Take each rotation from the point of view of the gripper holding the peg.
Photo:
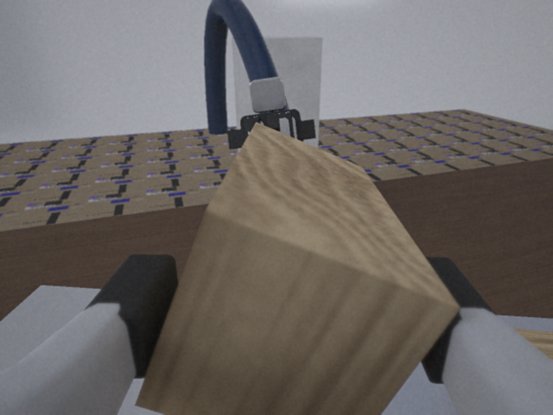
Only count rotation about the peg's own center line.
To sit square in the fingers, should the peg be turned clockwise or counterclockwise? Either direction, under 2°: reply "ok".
Counterclockwise
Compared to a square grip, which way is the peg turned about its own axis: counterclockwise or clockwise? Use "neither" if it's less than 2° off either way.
Clockwise
